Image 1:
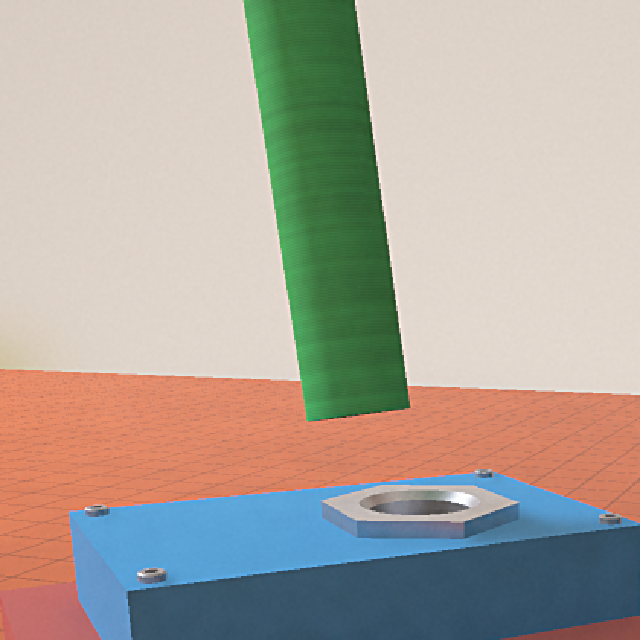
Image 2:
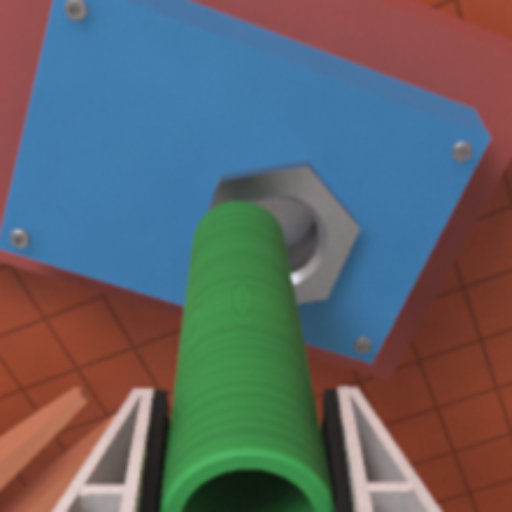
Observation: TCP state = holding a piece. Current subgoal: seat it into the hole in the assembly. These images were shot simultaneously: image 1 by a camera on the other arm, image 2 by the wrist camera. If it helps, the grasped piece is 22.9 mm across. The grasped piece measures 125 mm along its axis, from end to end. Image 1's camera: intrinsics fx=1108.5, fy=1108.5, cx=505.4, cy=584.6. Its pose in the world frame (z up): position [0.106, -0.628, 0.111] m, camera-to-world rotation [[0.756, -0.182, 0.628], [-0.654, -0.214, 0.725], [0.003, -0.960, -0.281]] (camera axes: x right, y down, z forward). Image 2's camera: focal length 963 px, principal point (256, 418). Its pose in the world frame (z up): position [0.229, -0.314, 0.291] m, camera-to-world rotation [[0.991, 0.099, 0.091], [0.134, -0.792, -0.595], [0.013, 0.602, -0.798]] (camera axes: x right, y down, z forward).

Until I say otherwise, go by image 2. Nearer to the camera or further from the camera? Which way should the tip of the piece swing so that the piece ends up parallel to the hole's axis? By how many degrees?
10° nearer
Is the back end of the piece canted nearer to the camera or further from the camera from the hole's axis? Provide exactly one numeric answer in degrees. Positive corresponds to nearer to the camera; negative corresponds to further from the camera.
10
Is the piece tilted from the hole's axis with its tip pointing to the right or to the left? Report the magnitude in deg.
1° left
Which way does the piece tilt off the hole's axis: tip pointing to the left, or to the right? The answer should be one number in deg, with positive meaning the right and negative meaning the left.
-1
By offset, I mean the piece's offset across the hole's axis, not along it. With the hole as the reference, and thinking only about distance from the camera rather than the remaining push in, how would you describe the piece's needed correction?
Further from the camera
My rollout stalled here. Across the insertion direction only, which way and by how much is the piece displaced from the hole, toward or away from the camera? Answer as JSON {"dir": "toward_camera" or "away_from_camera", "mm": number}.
{"dir": "toward_camera", "mm": 9}
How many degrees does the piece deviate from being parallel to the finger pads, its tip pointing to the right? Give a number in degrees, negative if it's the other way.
-1
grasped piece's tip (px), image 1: (359, 414)
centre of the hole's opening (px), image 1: (419, 501)
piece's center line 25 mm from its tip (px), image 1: (342, 299)
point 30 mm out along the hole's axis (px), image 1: (417, 367)
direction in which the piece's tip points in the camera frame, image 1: [0.12, 0.98, 0.15]
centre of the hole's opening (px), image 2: (275, 242)
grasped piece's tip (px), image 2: (238, 247)
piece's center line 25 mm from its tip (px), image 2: (239, 280)
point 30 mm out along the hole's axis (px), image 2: (279, 299)
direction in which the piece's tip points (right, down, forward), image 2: [-0.03, -0.45, 0.89]
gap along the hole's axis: 20 mm
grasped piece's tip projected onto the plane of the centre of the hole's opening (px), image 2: (238, 212)
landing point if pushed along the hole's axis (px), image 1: (362, 503)
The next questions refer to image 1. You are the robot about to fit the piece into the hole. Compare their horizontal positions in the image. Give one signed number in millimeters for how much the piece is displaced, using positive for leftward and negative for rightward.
+13 mm
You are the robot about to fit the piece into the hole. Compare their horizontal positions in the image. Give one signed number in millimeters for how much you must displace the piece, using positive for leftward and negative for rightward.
-13 mm
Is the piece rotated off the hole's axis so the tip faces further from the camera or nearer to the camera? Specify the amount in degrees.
8° nearer
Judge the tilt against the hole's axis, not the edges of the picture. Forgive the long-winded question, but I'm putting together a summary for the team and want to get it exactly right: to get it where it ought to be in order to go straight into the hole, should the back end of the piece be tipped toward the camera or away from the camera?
Toward
